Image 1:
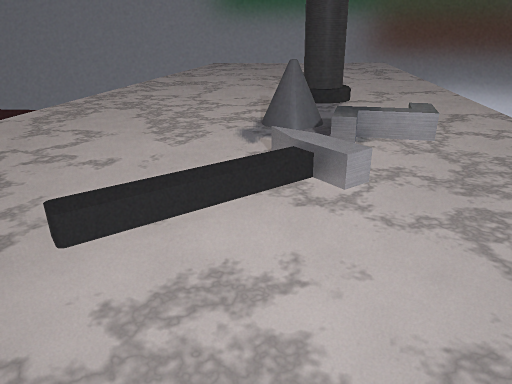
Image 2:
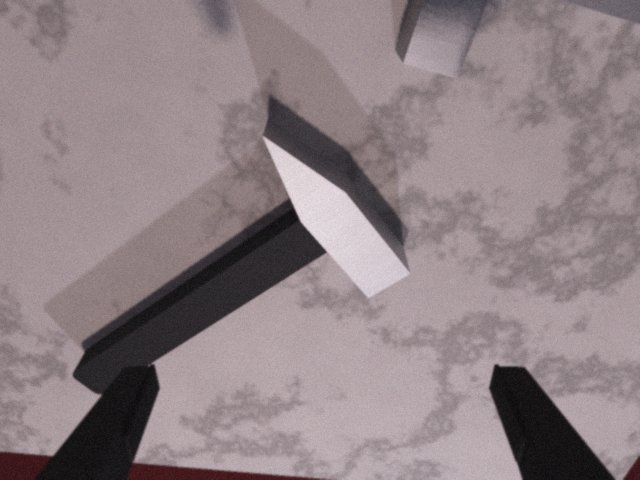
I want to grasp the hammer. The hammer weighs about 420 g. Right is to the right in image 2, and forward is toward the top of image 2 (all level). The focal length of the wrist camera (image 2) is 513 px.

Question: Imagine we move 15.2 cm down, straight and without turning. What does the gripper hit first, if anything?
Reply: The table

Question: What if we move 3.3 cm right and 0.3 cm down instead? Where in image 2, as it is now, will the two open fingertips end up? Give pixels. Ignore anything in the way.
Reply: [285, 368] and [613, 368]

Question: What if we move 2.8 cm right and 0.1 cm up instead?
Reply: [265, 378] and [601, 378]

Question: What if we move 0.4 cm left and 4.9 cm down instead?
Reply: [187, 269] and [440, 268]
